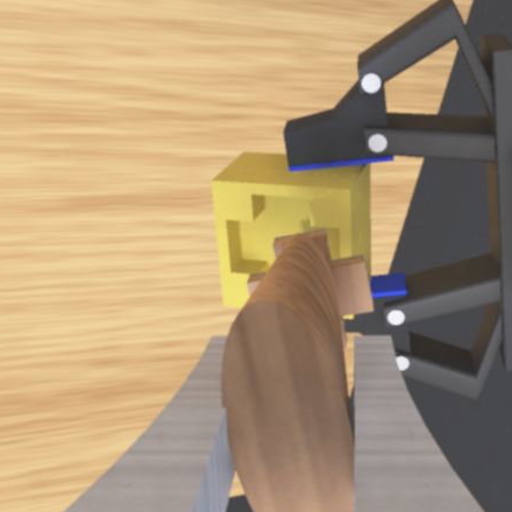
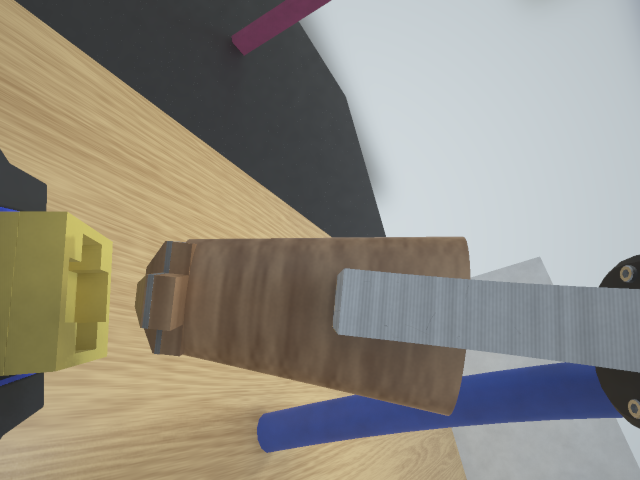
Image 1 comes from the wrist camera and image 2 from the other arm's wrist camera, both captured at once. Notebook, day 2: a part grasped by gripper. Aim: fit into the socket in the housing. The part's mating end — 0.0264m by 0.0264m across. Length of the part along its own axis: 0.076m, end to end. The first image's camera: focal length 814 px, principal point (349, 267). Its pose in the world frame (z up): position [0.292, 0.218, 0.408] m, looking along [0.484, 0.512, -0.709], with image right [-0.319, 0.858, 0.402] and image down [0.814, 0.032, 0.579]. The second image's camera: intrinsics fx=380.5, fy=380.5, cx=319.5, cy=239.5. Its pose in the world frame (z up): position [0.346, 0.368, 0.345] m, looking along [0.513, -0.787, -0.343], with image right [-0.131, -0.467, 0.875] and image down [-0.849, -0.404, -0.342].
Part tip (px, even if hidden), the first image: (312, 281)
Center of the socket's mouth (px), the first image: (283, 251)
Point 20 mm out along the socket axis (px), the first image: (257, 286)
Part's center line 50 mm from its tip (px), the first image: (300, 367)
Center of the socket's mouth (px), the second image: (89, 293)
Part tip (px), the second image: (148, 292)
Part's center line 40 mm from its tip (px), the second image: (308, 309)
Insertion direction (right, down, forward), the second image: [-0.97, 0.01, -0.23]
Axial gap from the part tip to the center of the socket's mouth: 17.3 mm
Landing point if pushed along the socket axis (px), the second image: (70, 295)
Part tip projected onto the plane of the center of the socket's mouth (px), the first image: (330, 250)

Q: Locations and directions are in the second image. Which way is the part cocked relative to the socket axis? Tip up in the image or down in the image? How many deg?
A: Up, 8 degrees

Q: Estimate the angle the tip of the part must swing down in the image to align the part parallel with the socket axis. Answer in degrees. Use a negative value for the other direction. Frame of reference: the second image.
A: 8

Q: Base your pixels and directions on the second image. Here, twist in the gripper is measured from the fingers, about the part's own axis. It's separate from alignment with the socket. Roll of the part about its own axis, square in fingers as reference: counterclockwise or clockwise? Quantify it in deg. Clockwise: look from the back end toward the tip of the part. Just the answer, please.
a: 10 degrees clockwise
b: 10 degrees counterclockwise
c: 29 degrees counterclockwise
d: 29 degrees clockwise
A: b

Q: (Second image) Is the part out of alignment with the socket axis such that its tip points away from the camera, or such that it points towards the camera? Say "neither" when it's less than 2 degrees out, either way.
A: Away

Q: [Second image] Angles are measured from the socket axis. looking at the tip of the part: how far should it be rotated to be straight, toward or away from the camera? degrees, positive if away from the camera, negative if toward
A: -14°

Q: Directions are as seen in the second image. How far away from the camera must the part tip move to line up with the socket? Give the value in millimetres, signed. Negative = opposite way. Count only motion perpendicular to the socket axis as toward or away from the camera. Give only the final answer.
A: 12.7

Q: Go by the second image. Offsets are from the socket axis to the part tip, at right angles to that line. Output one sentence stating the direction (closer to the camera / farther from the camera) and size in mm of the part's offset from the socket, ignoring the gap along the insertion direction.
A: The part is 12.7 mm closer to the camera.

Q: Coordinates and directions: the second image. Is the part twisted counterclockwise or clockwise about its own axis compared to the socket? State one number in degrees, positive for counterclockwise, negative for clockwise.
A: 10

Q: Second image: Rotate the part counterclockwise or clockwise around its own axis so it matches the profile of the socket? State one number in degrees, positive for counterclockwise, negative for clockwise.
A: -10
